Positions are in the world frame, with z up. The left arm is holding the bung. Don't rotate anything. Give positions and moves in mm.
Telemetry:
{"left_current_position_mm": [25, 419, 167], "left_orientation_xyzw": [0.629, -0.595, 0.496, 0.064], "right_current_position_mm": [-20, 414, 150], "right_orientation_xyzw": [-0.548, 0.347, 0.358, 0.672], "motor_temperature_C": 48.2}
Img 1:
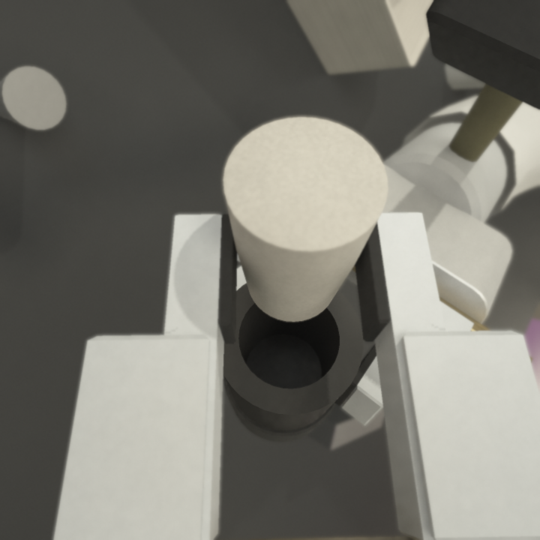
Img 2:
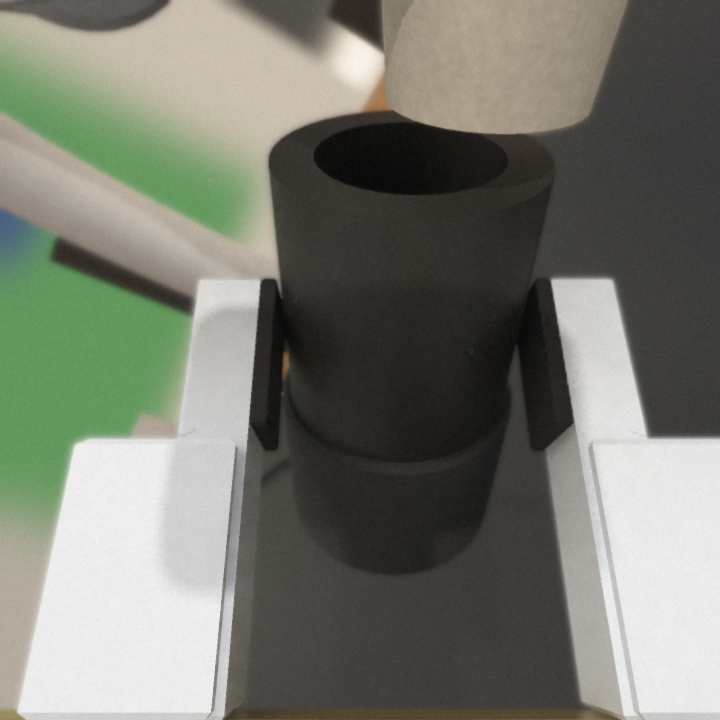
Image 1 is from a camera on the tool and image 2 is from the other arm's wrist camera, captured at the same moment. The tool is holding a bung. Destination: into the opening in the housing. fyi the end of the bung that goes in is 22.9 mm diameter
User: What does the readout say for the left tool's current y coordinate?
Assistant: 419
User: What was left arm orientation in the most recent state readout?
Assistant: [0.629, -0.595, 0.496, 0.064]
